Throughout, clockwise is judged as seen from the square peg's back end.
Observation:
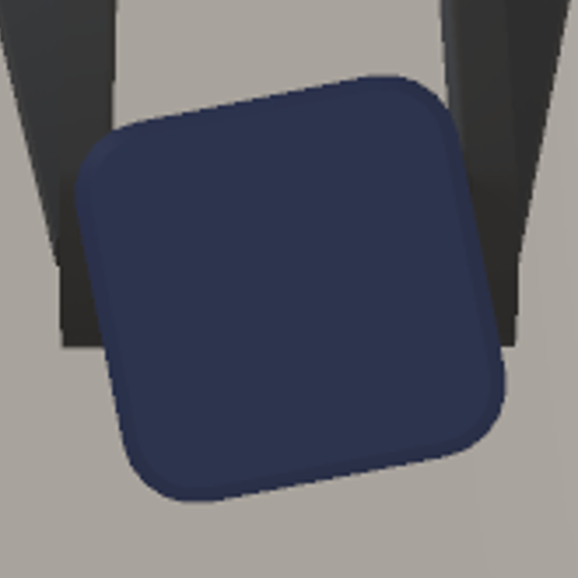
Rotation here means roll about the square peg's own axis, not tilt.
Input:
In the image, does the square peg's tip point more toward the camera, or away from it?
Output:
toward
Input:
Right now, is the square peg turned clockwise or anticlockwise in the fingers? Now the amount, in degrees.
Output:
clockwise, 11 deg
